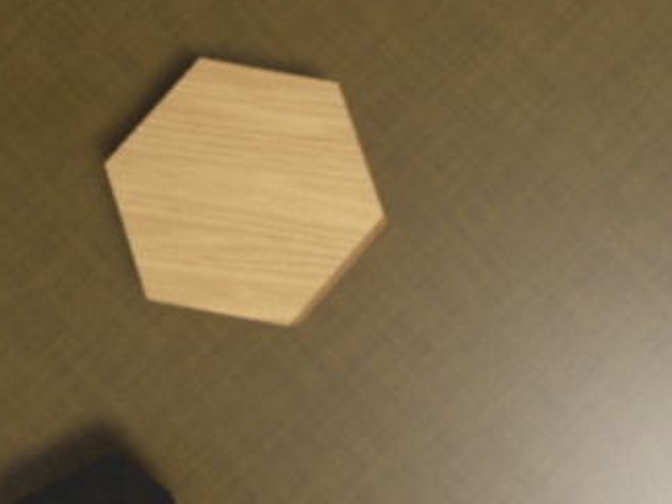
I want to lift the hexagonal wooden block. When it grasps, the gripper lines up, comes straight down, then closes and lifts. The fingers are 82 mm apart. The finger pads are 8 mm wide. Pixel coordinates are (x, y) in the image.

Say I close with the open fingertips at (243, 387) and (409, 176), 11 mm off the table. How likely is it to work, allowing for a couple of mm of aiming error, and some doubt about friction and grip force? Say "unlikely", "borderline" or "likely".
borderline
